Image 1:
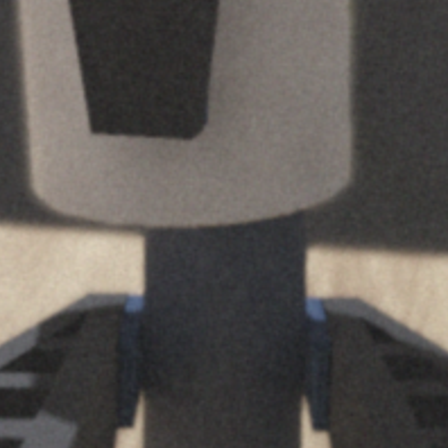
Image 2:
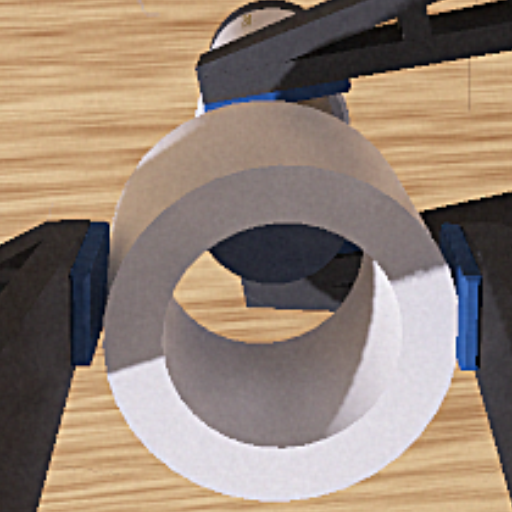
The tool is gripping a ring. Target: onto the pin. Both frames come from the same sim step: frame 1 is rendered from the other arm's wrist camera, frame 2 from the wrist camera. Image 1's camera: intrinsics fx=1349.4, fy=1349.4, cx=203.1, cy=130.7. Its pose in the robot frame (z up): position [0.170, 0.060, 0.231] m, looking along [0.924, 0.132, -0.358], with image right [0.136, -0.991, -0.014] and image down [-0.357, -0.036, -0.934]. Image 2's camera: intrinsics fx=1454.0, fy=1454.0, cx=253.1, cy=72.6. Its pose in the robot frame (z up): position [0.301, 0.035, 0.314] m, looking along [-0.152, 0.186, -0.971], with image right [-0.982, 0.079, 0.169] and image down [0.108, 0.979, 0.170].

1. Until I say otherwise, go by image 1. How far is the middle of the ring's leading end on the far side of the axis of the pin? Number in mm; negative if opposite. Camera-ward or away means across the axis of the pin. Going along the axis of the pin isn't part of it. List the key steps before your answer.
Image 1: leading end at (192, 177), pin at (226, 196)
Image 2: leading end at (262, 247), pin at (273, 208)
Let g be the gap along the axis, d the offset away from image 1's camera, and s the offset to the right in image 1
s ≈ -3.1 mm
In image 1 it looks 1.7 mm out along the axis: 0.97 g + 0.23 d = 1.7
In image 2 it looks -1.1 mm across the axis (right is positive): -0.98 d - 0.19 s = -1.1
Solving: g = 1.3 mm, d = 1.7 mm
=> 1.7

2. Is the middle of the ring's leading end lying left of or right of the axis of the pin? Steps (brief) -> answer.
Leading end at (192, 177), pin at (226, 196)
Gap along the axis ≈ 1.4 mm
Pushed straight on, it lands at (192, 191)
Its miss has a component of 34.5 px left
Scale that way ≈ 11.04 px/mm
Offset = 34.5 / 11.04 = 3.1 mm
=> Left

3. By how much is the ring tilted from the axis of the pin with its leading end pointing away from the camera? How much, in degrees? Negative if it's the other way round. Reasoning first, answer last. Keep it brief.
If it were straight, the ring would be seen about 77° from end-on
It's seen about 73° from end-on
Its rear end leans 77 - 73 = 4° towards the camera, so its leading end points away from the camera
=> 4

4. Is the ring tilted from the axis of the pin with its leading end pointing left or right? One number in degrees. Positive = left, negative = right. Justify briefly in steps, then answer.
Leading end at (192, 177)
10 mm back along its center line: (187, 69)
If it were straight, that would be at (193, 68)
The difference has a component of 5.7 px left
At about 11.18 px/mm, that's 5.7 / 11.18 = 0.5 mm
Its rear end leans asin(0.5 / 10) = 3° that way, so its leading end points right
=> -3
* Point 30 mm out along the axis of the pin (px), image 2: (274, 319)
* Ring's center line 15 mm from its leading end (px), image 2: (275, 306)
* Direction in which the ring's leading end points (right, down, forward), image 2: [-0.07, -0.22, 0.97]
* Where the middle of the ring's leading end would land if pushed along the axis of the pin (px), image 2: (262, 243)
